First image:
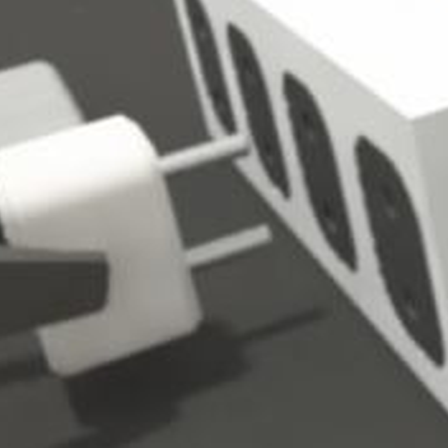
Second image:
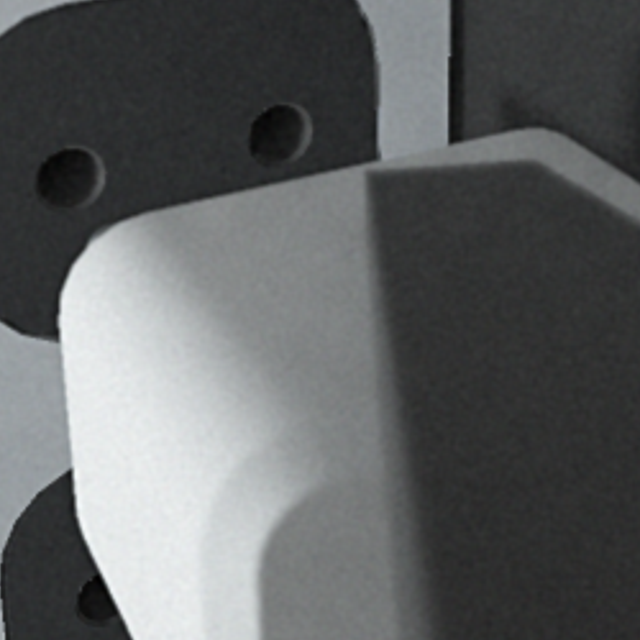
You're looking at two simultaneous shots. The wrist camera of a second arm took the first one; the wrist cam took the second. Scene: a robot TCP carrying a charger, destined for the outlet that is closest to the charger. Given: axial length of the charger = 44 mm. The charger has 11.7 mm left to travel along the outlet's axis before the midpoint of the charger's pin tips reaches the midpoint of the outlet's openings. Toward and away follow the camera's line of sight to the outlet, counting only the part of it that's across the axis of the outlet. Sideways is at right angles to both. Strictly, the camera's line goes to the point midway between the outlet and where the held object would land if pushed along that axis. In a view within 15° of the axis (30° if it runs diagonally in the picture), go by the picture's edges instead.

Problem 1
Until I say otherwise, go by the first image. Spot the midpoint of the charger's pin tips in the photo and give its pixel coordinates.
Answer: [259, 190]
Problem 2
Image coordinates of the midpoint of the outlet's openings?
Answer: [319, 172]
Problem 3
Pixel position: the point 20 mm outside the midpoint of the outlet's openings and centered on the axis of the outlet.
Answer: [217, 205]
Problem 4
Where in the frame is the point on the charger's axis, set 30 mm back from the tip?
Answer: [99, 242]
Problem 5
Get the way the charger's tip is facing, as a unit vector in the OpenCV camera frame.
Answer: [0.88, -0.30, 0.38]
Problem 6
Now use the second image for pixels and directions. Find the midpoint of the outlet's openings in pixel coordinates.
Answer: [177, 157]
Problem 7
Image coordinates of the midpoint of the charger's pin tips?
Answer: [228, 219]
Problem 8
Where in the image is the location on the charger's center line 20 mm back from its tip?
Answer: [346, 350]
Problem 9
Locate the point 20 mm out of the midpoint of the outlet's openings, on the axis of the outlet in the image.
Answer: [275, 265]
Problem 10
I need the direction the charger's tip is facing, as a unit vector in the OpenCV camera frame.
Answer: [-0.33, -0.28, 0.90]
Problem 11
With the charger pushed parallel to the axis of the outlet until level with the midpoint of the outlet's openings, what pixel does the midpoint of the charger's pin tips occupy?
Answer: [175, 159]
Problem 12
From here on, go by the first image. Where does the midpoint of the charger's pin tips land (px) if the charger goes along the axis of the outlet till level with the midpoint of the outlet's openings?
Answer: [318, 171]
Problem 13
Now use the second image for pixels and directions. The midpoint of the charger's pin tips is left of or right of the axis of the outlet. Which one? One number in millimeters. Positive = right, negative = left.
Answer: 0
